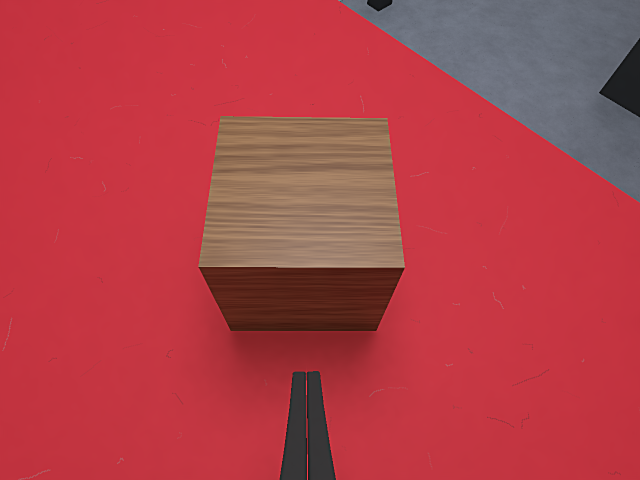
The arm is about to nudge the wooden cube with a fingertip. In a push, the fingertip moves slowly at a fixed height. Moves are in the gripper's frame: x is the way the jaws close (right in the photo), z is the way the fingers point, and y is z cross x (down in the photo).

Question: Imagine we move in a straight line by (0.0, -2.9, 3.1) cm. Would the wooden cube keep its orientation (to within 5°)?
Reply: Yes.
